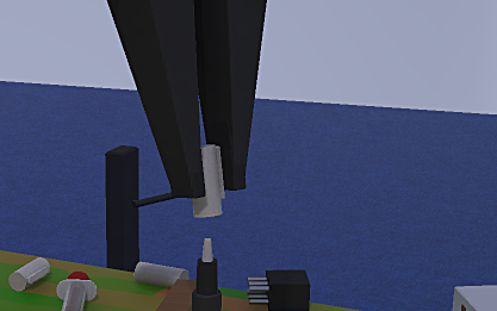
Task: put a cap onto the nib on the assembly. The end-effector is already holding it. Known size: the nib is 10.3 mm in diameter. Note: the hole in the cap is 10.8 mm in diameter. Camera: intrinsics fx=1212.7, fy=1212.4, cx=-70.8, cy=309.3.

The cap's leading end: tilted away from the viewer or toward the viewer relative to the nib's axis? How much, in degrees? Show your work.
Leading end at (208, 215)
20 mm back along its center line: (203, 172)
If it were straight, that would be at (208, 173)
The difference has a component of 1.7 px away from the viewer
At about 0.56 px/mm, that's 1.7 / 0.56 = 3.0 mm
Its tail end leans asin(3.0 / 20) = 9° that way, so its leading end points toward the viewer
Answer: 9 degrees toward
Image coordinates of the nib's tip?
(207, 239)
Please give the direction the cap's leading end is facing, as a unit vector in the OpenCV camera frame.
[0.14, 0.97, 0.18]
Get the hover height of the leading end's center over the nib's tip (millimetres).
11.5
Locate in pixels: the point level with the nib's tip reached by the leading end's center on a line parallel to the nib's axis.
(207, 239)
